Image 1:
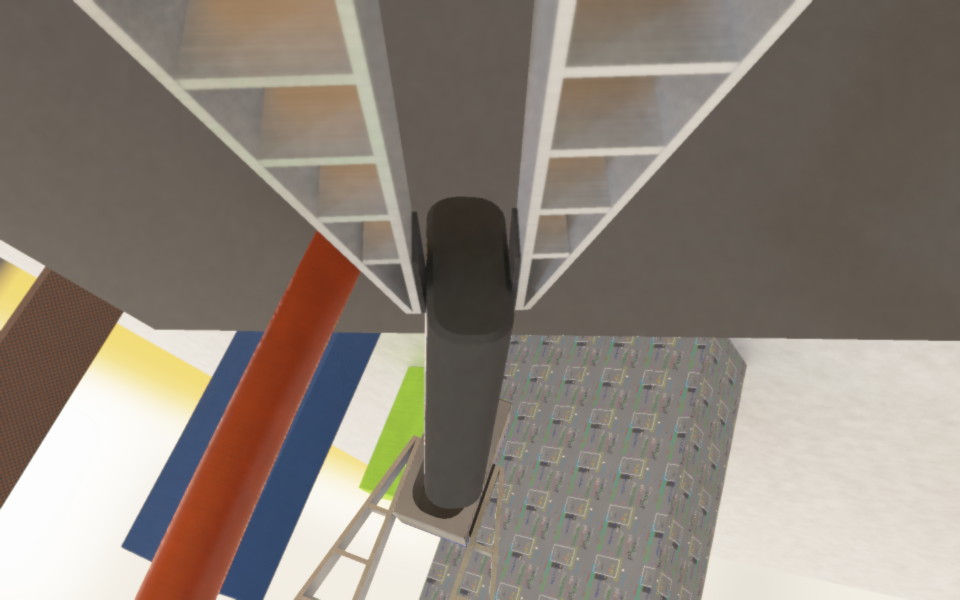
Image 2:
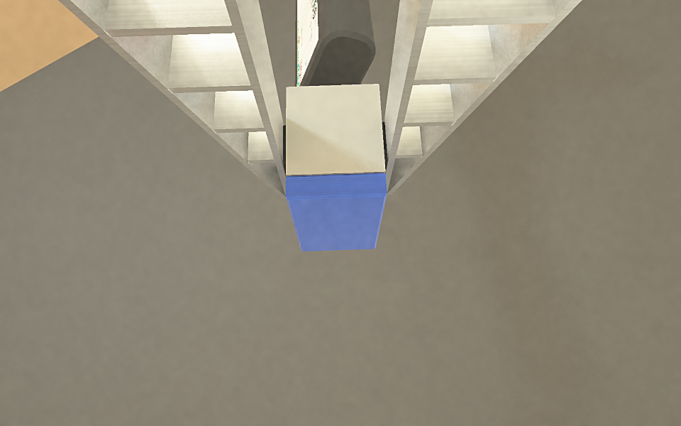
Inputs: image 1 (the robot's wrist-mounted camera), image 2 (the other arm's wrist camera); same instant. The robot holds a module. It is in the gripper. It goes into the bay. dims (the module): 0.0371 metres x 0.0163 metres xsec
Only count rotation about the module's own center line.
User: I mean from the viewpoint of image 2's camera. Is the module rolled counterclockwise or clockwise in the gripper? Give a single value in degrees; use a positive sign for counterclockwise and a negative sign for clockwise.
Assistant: -1
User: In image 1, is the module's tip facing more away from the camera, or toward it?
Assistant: away
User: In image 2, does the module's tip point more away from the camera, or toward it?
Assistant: toward
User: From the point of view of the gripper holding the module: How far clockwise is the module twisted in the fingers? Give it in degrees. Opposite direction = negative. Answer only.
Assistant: -1
